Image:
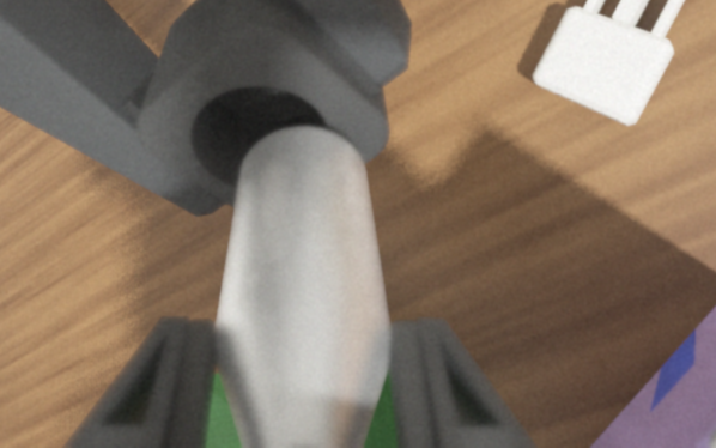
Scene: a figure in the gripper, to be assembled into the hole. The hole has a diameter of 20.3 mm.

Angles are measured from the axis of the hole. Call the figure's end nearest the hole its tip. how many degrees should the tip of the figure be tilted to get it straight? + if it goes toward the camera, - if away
+10°
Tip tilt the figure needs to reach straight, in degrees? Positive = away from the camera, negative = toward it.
-10°
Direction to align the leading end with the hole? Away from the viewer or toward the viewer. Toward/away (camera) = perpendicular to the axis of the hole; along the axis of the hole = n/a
toward
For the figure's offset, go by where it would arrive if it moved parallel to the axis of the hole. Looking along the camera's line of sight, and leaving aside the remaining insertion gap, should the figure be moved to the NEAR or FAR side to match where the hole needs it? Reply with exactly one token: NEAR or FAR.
NEAR
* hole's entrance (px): (261, 142)
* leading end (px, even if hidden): (303, 179)
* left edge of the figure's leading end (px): (243, 176)
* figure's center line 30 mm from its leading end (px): (303, 355)
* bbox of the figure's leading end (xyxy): [244, 128, 362, 226]
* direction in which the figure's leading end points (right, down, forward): [-0.01, -0.45, 0.89]
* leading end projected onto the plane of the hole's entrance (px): (303, 159)
